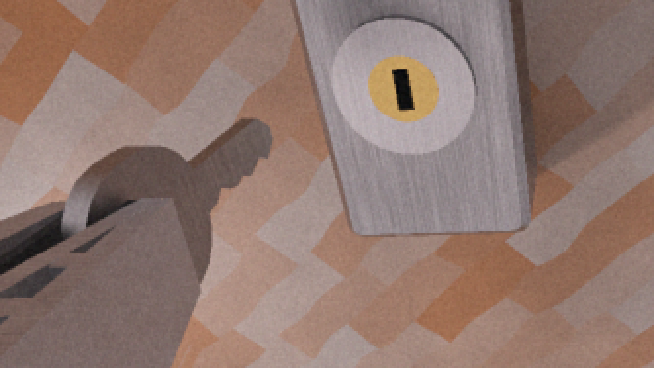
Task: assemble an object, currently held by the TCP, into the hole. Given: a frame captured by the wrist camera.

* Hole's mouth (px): (403, 89)
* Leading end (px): (264, 132)
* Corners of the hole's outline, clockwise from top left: (391, 69), (407, 68), (415, 109), (399, 110)
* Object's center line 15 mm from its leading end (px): (217, 172)
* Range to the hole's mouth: 15.8 cm
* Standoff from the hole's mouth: 24 mm
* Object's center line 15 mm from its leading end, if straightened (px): (230, 175)
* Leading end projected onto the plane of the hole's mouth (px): (307, 78)
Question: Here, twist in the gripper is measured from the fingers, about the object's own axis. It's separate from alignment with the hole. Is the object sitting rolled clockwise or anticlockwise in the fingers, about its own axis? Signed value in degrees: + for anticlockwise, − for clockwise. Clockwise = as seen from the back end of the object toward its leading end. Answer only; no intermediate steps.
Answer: 0
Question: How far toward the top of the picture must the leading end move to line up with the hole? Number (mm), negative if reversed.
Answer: -2
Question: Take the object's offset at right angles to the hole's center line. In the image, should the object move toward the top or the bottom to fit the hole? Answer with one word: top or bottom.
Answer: bottom
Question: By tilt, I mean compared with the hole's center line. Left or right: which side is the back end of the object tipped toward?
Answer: Left
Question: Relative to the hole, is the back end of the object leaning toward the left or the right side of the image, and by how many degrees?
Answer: Toward the left side, 8 degrees
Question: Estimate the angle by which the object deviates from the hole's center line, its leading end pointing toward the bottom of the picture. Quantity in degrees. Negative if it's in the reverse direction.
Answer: 1
